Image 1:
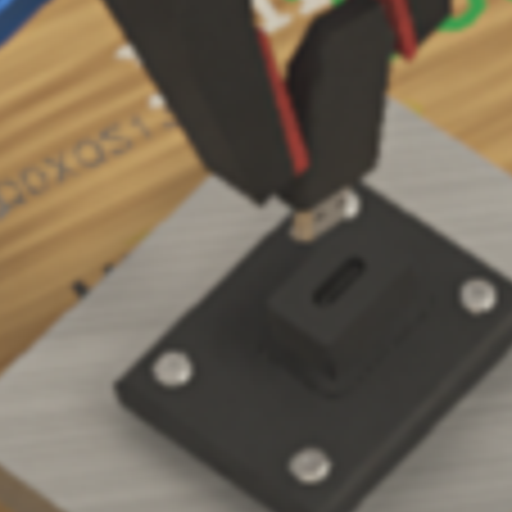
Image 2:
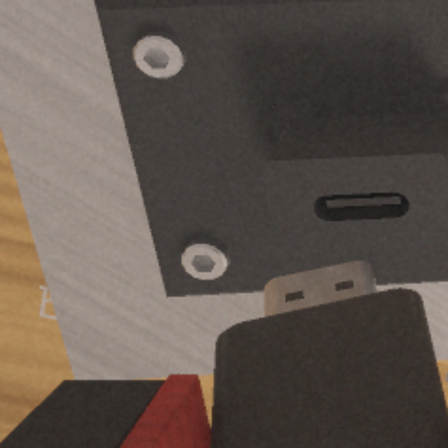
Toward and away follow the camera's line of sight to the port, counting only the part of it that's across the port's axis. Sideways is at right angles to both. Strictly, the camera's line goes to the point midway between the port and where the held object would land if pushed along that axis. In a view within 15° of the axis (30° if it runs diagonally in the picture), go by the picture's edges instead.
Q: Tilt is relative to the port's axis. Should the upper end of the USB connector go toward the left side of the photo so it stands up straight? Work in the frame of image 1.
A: Yes
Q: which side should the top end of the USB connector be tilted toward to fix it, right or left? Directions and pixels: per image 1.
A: left
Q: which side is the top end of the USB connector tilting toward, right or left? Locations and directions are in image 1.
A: right
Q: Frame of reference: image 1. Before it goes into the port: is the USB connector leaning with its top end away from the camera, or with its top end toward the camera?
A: away
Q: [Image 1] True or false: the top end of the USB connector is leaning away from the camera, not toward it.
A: True
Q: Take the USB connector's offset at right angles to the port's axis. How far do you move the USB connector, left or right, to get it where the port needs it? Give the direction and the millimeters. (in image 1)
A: 0.9 mm right
